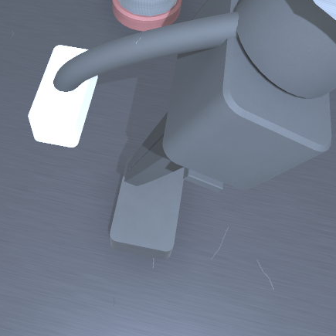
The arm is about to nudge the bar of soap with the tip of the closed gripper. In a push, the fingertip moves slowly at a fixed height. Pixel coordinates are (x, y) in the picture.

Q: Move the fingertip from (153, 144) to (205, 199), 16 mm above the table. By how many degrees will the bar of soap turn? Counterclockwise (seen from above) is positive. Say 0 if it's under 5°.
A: -33
